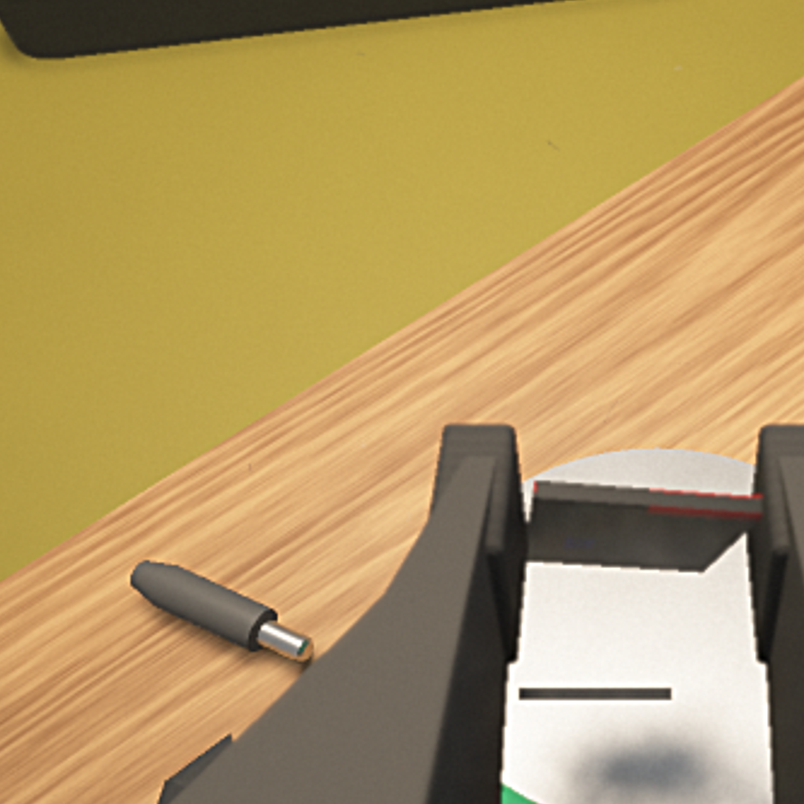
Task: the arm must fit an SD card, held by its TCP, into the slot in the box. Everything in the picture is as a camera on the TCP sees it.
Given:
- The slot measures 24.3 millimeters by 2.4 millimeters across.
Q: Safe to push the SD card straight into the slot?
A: Not yet. Swing the SD card's rear end 7 degrees left and 29 degrees farther from the camera, pivoting on its leading end. Move the SD card 3.5 mm left and 1.8 mm farther from the camera. Then guide it straight in.
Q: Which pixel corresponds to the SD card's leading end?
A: [614, 560]
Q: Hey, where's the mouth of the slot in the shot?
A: [594, 693]
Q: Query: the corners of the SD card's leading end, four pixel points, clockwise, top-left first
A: [523, 546], [703, 558], [703, 573], [522, 562]
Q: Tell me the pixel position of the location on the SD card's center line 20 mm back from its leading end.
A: [635, 524]
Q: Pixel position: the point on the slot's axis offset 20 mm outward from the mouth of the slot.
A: [590, 616]
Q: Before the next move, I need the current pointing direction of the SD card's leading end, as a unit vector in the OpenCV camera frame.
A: [-0.14, 0.22, 0.97]
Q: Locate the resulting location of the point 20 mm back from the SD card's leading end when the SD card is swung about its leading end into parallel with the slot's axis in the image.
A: [611, 450]
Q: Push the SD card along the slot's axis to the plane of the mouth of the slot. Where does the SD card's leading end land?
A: [617, 701]
